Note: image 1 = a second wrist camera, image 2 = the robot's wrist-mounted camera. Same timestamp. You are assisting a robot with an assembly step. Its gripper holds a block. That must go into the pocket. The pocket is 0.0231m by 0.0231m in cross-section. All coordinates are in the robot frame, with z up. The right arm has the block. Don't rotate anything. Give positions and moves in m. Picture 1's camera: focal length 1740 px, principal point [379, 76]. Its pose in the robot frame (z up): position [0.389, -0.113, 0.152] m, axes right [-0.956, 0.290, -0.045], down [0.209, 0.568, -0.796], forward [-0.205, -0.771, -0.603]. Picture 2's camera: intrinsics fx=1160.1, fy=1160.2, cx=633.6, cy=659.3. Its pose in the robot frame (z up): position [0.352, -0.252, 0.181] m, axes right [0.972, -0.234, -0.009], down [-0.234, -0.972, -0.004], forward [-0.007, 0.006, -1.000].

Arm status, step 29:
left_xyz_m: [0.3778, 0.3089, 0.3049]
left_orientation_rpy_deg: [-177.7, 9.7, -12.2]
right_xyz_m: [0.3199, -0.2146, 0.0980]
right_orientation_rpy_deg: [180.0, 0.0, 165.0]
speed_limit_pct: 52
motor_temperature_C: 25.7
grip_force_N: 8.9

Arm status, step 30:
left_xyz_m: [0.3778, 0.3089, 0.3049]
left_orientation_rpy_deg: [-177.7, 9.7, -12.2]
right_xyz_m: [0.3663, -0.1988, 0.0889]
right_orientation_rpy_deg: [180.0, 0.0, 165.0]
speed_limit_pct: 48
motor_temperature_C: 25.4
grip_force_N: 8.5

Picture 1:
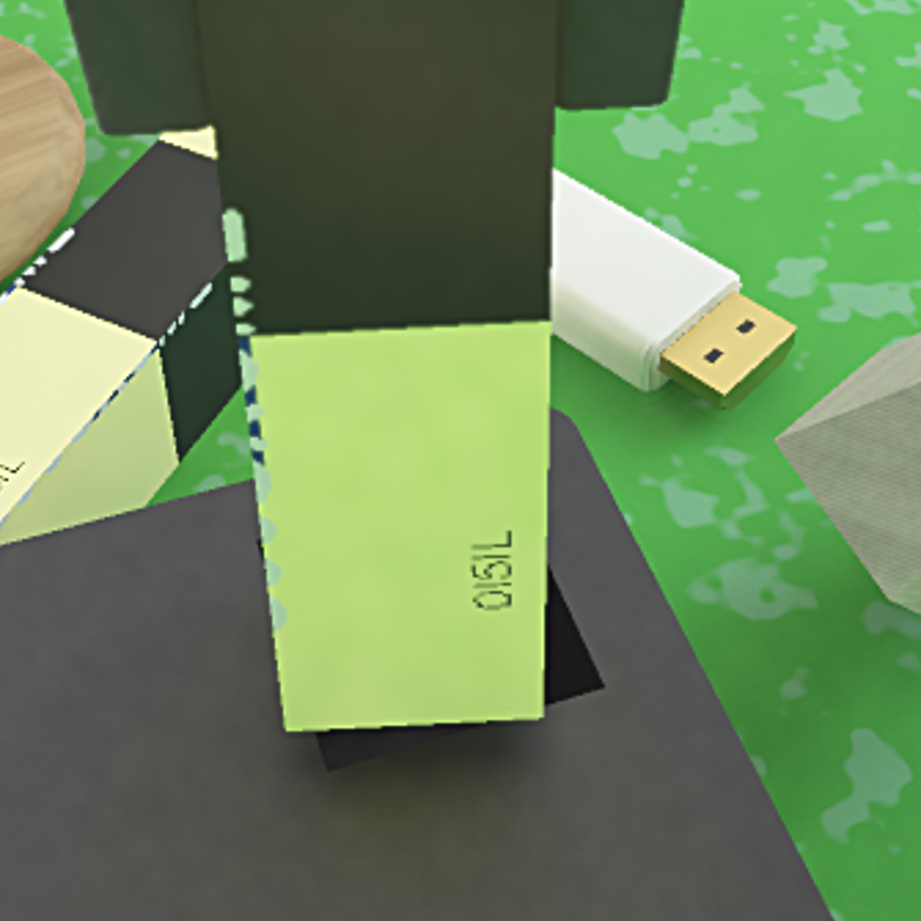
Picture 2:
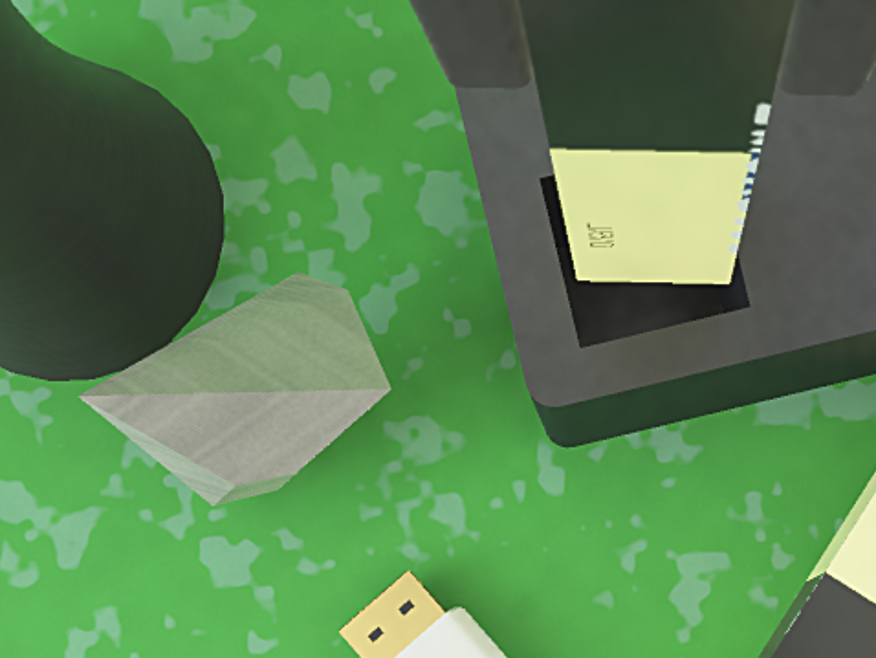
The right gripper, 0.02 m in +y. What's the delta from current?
[0.0000, 0.0200, 0.0000]
